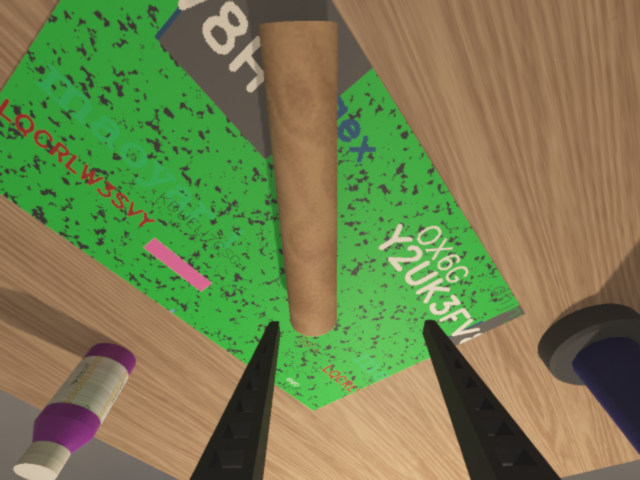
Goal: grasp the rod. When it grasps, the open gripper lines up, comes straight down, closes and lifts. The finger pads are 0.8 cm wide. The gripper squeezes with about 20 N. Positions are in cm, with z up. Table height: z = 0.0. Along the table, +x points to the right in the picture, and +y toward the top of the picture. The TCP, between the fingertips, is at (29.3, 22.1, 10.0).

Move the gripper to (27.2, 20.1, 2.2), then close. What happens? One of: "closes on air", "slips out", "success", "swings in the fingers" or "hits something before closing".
success

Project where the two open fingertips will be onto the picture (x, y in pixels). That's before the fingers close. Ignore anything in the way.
(264, 263) and (357, 262)

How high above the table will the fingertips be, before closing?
2.2 cm

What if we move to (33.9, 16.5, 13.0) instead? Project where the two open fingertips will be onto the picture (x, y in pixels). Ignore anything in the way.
(378, 460) and (517, 459)

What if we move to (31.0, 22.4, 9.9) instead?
(317, 321) and (462, 320)
